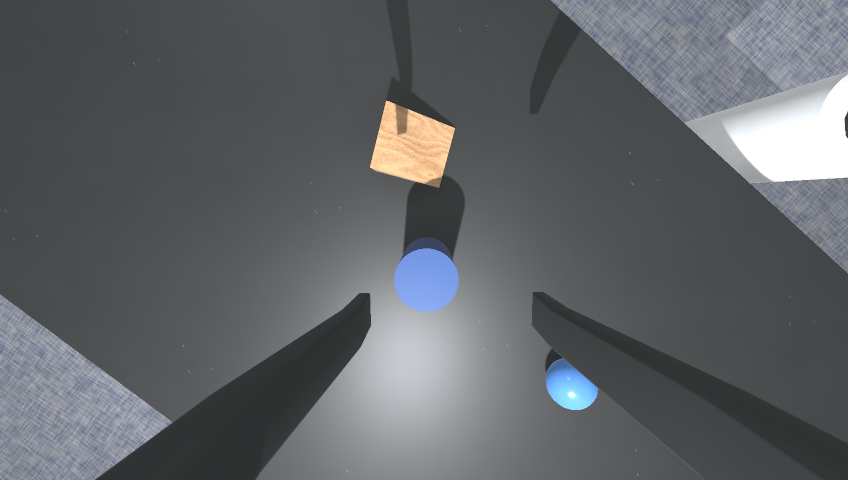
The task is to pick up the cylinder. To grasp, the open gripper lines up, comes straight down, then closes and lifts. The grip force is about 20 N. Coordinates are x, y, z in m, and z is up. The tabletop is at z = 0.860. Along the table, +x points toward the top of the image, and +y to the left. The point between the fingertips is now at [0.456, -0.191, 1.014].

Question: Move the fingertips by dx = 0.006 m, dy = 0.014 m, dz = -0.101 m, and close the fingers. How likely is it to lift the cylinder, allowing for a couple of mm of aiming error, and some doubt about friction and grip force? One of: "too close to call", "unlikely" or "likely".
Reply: likely
